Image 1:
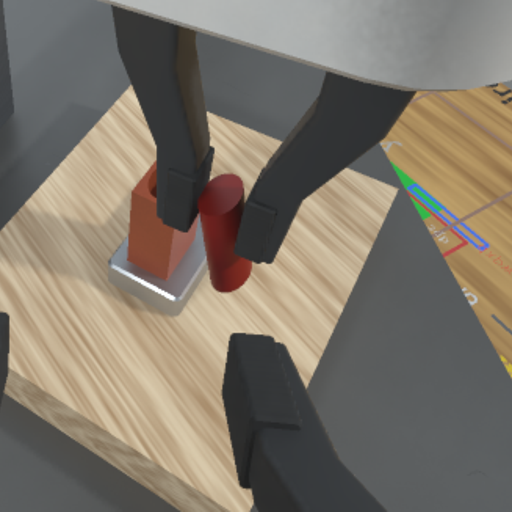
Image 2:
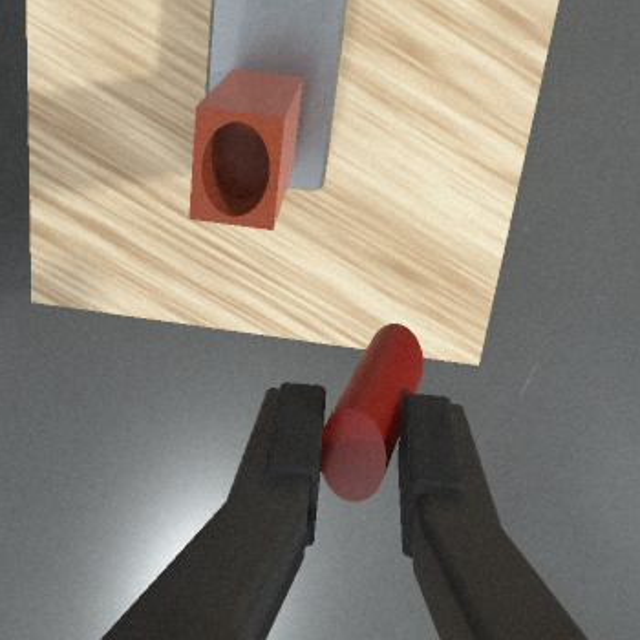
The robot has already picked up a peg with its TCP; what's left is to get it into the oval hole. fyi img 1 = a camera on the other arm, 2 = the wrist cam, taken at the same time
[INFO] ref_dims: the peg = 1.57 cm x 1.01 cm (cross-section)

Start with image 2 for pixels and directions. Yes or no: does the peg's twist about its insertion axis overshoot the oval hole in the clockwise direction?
No
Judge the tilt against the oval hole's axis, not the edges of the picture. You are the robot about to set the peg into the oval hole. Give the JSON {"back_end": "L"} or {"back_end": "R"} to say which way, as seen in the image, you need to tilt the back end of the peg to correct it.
{"back_end": "R"}
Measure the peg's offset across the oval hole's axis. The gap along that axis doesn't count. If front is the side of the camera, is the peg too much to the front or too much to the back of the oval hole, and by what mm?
Too much to the back, 27.2 mm.
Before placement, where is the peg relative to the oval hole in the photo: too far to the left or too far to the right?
It's too far to the right.
